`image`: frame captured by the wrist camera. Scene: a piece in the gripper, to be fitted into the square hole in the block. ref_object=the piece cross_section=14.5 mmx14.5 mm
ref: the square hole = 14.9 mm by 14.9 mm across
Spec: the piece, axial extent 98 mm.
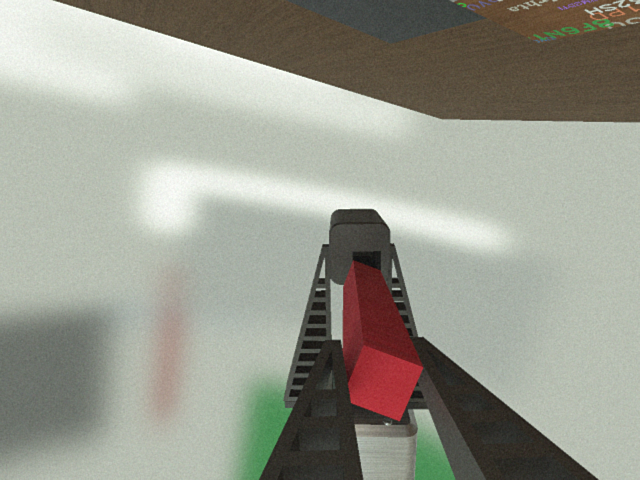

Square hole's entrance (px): (366, 264)
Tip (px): (361, 278)
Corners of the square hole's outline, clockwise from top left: (352, 251), (381, 251), (380, 278), (352, 278)
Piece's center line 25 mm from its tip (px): (364, 293)
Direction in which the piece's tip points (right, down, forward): [0.07, -0.14, 0.99]
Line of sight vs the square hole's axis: 17 degrees
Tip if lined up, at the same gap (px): (368, 272)
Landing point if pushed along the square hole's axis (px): (360, 271)
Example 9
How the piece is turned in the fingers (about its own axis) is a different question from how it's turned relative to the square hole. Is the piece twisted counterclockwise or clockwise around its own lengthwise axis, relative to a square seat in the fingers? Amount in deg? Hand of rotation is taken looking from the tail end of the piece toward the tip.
Clockwise, 21 degrees
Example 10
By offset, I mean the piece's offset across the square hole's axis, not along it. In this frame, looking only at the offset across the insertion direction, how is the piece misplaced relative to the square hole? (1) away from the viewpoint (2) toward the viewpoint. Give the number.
1
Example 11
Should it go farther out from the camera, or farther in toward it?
Farther in toward the camera, 2.5 mm.
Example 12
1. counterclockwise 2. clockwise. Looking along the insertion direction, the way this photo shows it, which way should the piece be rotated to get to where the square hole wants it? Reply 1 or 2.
1
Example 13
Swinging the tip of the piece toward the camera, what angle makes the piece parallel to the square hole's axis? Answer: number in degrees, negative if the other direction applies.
5
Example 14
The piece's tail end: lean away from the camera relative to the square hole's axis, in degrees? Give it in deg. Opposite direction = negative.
-5
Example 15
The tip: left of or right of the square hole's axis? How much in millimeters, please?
Left, 4.2 mm
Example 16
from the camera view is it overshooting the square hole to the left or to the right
to the left
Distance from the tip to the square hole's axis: 4.9 mm
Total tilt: 5 degrees
